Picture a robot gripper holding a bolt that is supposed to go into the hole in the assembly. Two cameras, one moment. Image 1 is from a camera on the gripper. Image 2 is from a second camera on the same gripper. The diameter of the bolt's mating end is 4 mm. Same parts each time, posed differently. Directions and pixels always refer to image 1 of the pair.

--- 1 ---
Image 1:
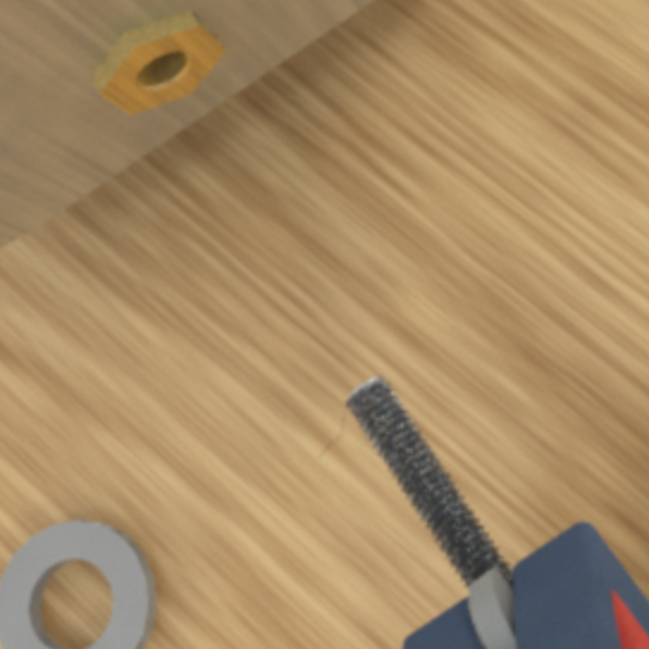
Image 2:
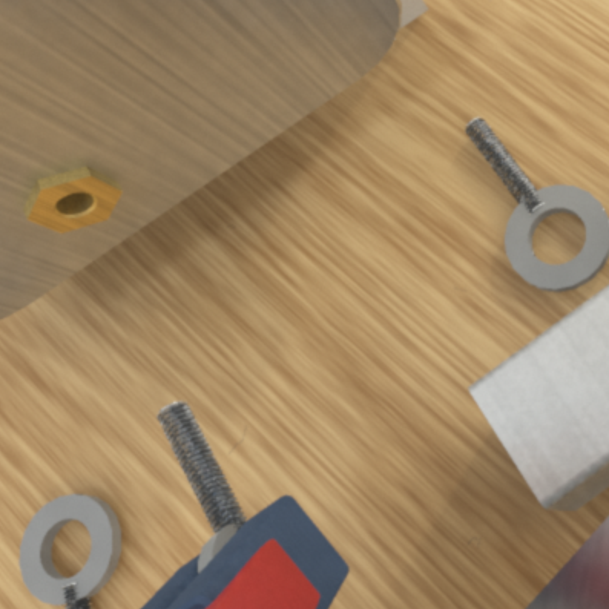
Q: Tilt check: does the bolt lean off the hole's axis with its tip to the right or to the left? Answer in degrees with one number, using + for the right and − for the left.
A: -3

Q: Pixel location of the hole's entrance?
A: [164, 71]

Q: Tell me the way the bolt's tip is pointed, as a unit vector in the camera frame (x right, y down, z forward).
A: [-0.56, -0.76, 0.32]

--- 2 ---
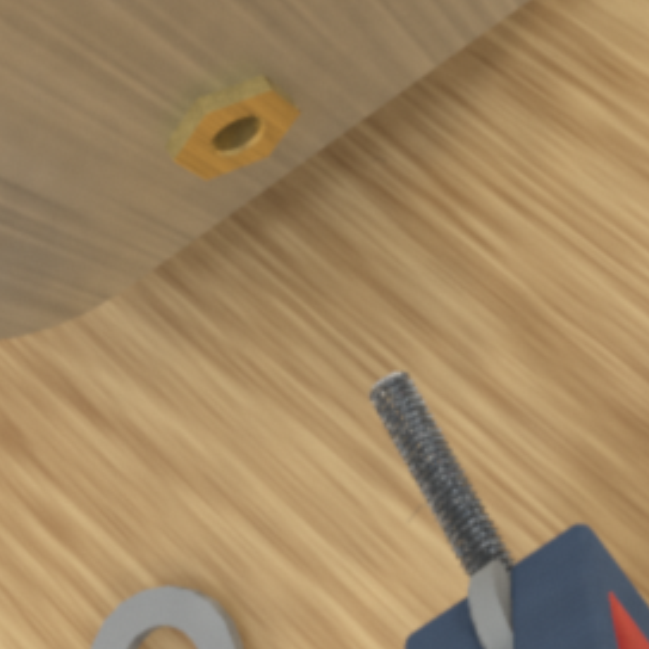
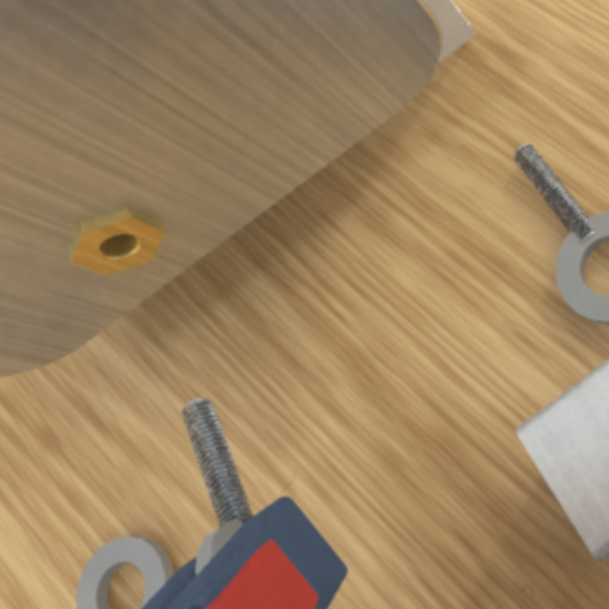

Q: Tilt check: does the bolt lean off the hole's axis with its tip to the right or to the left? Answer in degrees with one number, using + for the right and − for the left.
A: 1

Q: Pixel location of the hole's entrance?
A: [238, 136]

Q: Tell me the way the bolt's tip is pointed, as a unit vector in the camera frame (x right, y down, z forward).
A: [-0.48, -0.75, 0.45]

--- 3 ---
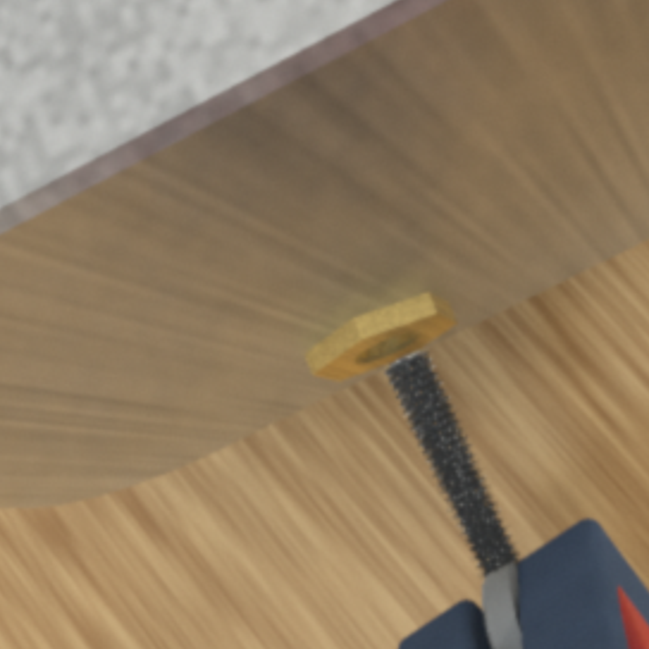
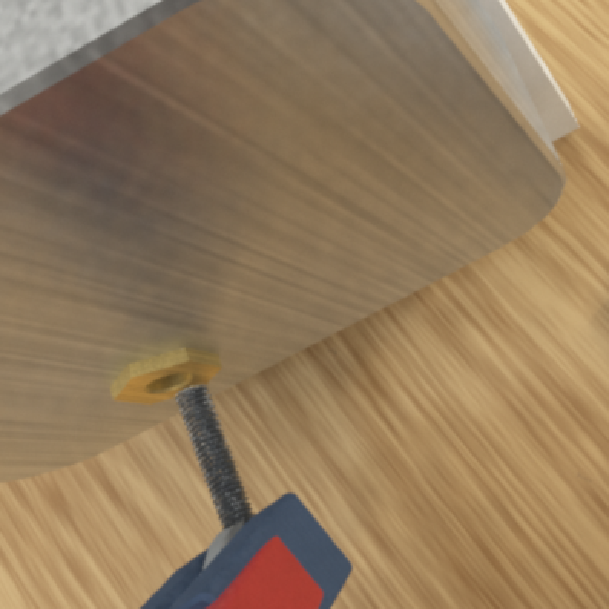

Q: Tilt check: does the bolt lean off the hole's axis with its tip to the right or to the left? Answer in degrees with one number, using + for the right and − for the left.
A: -2

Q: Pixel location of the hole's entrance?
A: [386, 348]

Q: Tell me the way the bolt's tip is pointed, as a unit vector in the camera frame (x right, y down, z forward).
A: [-0.43, -0.87, 0.23]
